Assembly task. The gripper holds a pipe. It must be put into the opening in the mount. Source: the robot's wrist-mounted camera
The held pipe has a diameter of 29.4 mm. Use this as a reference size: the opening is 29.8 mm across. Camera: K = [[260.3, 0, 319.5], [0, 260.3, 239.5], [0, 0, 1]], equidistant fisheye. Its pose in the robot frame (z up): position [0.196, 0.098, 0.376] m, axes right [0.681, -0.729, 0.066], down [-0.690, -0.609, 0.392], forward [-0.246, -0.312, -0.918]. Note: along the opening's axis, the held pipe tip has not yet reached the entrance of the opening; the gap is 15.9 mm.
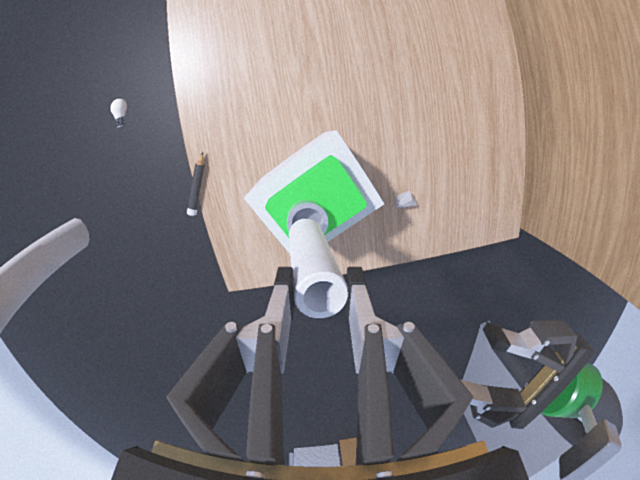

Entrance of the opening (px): (307, 223)
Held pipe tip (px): (305, 234)
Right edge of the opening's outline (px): (323, 222)
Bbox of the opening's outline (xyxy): [291, 207, 323, 237]
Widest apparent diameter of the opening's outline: 31 px
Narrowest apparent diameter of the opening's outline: 29 px
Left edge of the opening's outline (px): (291, 223)
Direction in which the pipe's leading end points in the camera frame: [-0.13, -0.34, 0.93]
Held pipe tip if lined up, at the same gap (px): (307, 229)
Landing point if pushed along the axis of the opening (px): (305, 228)
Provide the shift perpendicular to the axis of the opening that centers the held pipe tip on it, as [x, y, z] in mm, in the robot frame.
[5.4, 2.1, 0.0]
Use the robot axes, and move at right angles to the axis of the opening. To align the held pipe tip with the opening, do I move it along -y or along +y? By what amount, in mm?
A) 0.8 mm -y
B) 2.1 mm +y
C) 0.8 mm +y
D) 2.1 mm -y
B
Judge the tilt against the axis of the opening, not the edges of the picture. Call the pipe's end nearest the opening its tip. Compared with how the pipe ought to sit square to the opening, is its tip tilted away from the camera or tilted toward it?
Away from the camera
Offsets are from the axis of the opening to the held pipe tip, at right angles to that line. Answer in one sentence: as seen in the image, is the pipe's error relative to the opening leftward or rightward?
Its error is leftward.
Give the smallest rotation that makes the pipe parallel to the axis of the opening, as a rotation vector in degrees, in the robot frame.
[-1, -5, 0]
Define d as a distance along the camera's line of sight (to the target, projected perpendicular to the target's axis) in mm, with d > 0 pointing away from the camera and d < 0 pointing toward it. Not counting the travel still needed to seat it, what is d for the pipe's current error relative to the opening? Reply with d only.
5.3
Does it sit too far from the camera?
Yes.
